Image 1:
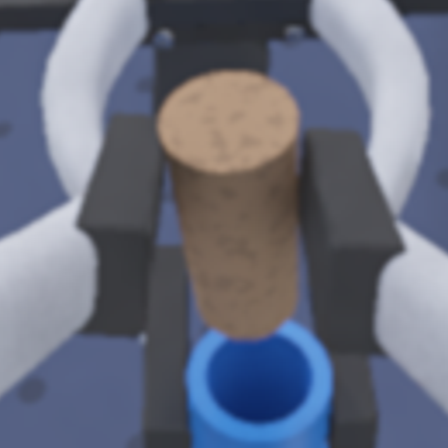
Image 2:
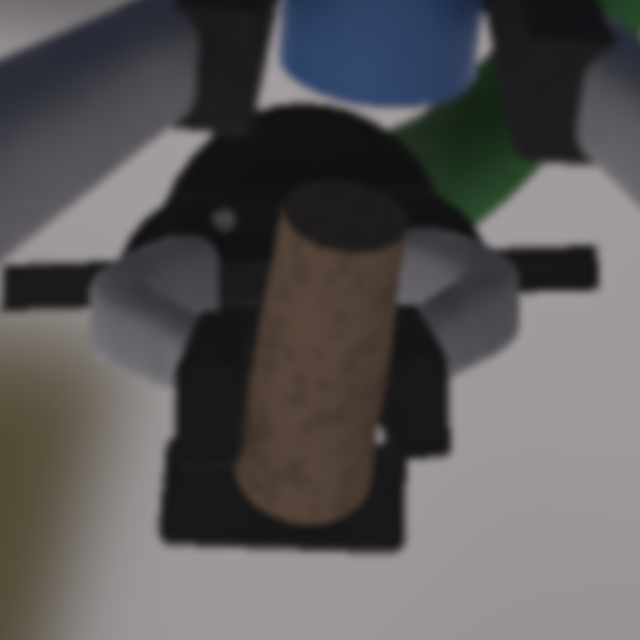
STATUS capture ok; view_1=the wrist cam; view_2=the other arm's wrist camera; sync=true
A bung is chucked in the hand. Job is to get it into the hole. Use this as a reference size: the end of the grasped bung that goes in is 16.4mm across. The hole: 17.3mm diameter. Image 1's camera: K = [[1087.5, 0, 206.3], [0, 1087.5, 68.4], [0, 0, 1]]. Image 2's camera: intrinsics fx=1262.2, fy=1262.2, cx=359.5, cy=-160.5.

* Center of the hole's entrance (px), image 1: (259, 375)
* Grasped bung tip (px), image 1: (247, 296)
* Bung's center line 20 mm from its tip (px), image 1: (237, 208)
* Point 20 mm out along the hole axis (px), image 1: (259, 301)
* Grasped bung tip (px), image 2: (345, 215)
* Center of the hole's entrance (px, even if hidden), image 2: (376, 59)
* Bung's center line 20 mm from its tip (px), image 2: (321, 355)
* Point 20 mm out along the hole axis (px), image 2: (360, 210)
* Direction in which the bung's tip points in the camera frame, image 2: [0.15, -0.95, -0.28]
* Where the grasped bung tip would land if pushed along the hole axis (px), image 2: (360, 61)
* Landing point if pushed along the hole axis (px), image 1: (247, 371)
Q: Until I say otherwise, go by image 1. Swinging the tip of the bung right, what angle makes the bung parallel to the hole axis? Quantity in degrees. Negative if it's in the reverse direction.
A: -3
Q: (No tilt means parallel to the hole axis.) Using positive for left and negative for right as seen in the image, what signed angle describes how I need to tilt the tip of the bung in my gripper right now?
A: 3°
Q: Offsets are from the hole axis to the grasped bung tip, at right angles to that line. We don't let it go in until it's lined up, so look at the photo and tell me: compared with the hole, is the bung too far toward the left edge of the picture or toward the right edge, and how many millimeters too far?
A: Toward the left edge, 2 mm
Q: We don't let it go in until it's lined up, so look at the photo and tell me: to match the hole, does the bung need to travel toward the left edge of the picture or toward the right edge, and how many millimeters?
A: Toward the right edge, 2 mm
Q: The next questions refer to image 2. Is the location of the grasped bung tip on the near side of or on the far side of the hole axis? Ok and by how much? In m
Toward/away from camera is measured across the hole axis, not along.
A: 0.001 m to the near side
